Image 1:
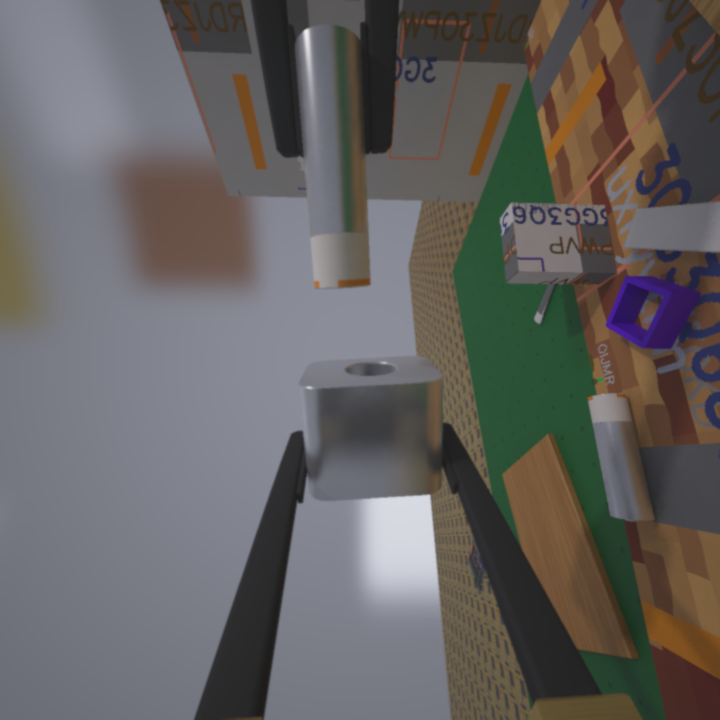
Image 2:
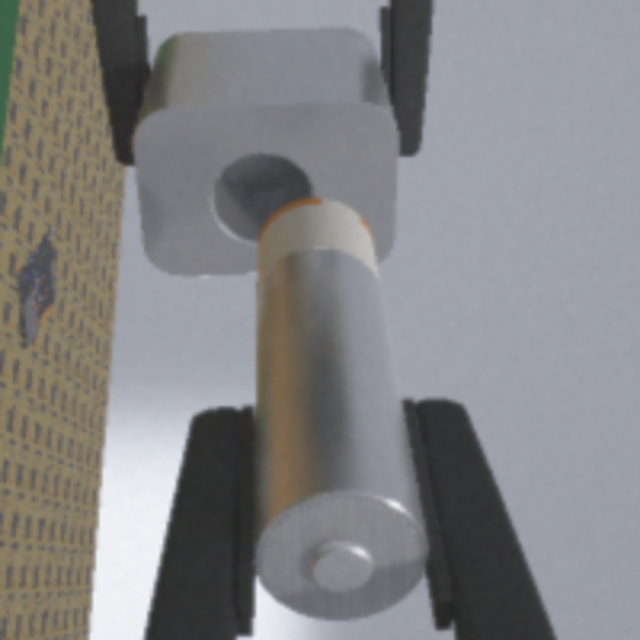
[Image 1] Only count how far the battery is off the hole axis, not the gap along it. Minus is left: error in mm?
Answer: -8.4 mm
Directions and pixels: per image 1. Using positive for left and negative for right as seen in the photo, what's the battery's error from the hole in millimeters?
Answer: +8.4 mm
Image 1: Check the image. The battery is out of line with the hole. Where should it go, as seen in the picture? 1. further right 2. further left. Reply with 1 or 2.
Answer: 1
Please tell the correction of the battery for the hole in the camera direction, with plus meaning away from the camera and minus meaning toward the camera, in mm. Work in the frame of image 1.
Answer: +7.1 mm
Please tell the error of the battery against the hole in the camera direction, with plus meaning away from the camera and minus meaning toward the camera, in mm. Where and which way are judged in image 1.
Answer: -7.1 mm
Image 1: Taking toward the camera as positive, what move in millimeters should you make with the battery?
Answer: -7.1 mm
